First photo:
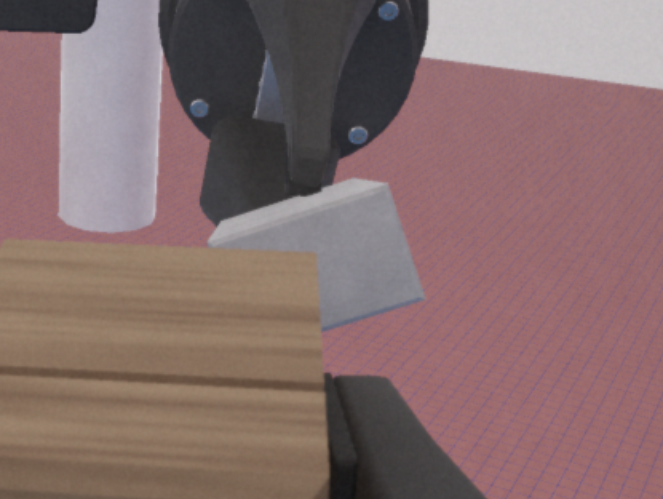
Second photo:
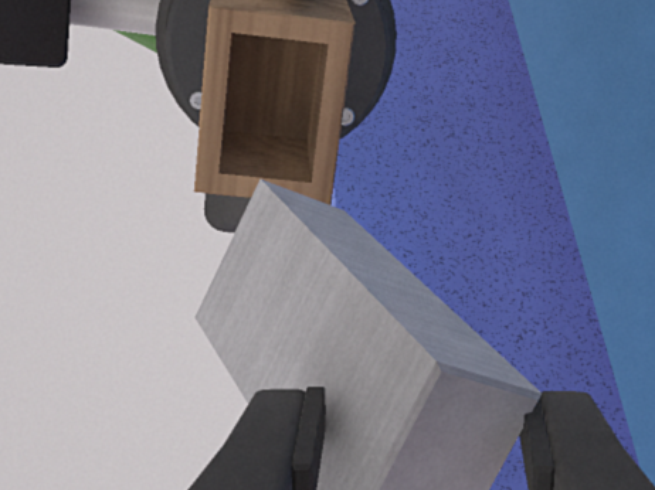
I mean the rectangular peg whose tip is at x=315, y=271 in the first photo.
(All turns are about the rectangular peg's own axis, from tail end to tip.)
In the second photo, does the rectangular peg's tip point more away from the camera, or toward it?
away
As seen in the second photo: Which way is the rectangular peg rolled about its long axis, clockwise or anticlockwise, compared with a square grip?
clockwise
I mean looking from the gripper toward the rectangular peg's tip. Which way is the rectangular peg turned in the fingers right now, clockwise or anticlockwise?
clockwise
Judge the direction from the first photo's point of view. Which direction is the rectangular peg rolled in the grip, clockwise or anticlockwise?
anticlockwise
